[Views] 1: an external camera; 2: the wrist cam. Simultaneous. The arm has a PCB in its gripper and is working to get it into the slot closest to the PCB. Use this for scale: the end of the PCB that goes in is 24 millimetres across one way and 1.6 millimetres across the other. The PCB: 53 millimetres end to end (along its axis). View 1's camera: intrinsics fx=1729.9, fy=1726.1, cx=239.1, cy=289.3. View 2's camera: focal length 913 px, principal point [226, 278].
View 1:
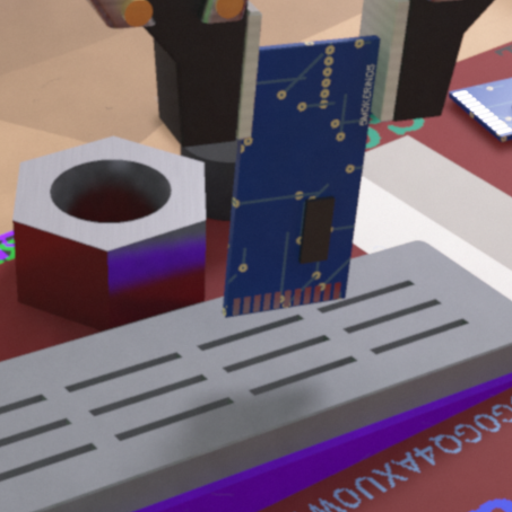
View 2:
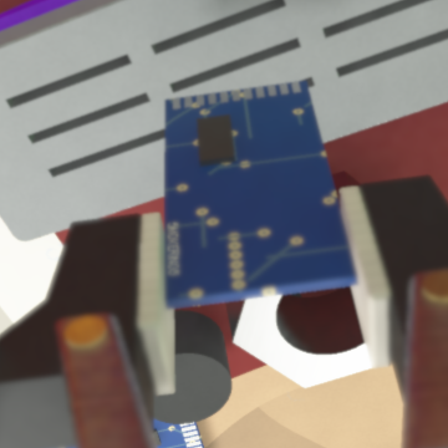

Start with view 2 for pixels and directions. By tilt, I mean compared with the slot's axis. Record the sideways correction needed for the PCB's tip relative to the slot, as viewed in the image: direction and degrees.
Right, 2.2°
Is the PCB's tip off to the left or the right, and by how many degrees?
The left, 2.2°
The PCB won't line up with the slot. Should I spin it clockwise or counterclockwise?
Spin it 14.1° counterclockwise.
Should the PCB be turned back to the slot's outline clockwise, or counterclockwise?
counterclockwise
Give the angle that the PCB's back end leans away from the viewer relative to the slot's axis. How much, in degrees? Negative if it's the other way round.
-0.7
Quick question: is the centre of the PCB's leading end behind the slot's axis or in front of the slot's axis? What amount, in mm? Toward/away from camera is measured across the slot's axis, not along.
0.1 mm in front
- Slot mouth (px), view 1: [277, 353]
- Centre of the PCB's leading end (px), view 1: [284, 306]
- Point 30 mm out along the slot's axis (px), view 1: [298, 212]
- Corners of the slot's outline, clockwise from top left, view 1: [221, 367], [324, 334], [330, 339], [228, 373]
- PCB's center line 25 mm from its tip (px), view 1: [297, 187]
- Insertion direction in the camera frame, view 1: [-0.11, 0.85, 0.52]
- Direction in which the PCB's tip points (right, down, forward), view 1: [-0.08, 0.84, 0.54]
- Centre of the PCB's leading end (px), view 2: [235, 93]
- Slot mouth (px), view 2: [234, 65]
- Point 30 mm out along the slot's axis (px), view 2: [238, 156]
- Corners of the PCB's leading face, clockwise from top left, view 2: [164, 99], [306, 79], [306, 88], [166, 107]
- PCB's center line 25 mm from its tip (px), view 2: [246, 173]
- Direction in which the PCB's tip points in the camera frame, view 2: [-0.05, -0.63, 0.78]
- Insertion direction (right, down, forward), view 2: [-0.02, -0.64, 0.77]
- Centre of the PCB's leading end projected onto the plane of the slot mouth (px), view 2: [234, 65]
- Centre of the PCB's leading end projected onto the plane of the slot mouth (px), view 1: [277, 353]
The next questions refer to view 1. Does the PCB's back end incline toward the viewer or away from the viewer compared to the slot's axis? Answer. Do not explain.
Toward
